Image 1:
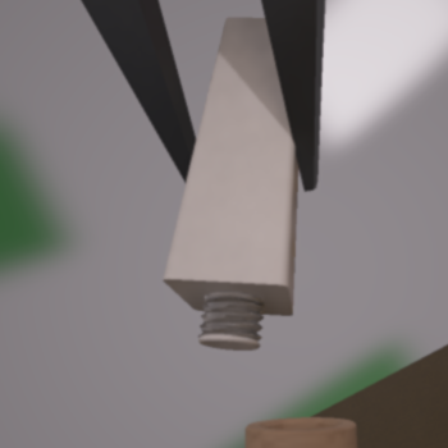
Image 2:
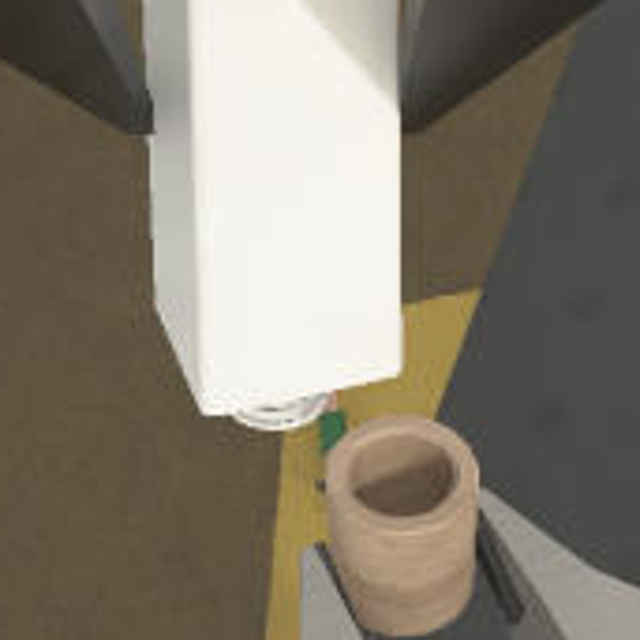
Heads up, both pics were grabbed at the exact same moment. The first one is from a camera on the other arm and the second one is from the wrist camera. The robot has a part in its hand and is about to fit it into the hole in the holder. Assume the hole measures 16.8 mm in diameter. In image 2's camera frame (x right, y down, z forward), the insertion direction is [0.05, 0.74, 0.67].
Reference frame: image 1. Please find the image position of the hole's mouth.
[300, 423]
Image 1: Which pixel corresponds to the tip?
[229, 345]
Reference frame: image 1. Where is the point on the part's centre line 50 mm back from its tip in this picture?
[250, 174]
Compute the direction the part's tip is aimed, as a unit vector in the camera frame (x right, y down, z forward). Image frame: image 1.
[-0.07, 0.93, -0.35]
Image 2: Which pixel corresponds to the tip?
[276, 397]
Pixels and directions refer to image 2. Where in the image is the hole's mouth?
[401, 470]
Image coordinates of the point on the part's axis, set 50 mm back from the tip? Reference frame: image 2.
[269, 99]
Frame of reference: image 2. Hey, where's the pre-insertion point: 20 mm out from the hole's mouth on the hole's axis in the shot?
[400, 383]
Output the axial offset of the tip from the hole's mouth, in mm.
17.7 mm
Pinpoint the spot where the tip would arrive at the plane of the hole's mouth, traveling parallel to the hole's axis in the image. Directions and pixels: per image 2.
[283, 474]
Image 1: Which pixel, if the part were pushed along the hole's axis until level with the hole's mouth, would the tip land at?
[227, 421]
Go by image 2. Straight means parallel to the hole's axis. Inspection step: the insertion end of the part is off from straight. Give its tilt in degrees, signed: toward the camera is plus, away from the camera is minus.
7°
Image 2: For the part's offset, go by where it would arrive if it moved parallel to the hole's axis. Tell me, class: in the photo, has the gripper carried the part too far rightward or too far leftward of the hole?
It has carried it too far leftward.
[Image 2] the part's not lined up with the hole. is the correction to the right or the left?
to the right
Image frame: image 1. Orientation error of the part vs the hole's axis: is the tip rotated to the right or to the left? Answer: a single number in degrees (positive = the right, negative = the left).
-6
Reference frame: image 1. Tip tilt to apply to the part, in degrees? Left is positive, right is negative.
-6°
